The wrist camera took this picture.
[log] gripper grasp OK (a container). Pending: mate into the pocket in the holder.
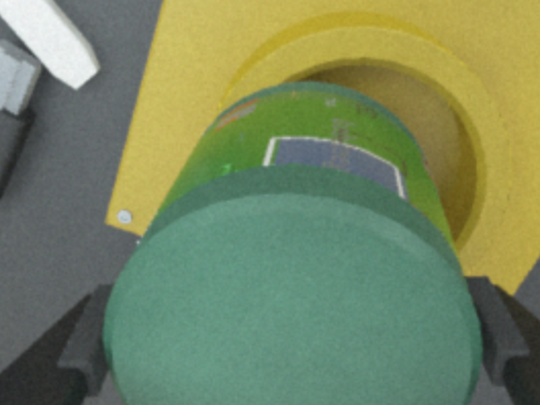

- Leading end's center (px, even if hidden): [308, 206]
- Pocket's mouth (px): [354, 195]
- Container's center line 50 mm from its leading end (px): [296, 320]
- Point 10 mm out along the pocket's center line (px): [357, 211]
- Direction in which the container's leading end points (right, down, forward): [0.04, -0.55, 0.84]
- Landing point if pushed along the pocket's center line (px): [308, 197]
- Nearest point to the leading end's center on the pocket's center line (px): [356, 204]
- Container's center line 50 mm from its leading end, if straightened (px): [311, 316]
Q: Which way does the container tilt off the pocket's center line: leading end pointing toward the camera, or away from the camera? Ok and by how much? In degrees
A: Toward, 0.7°
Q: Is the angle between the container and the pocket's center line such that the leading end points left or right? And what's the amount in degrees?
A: Right, 3.3°
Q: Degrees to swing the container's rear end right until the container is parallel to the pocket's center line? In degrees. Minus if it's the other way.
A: 3.3
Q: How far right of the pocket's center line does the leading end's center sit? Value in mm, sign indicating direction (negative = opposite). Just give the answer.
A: -12.1
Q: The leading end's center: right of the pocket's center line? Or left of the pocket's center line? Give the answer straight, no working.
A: Left
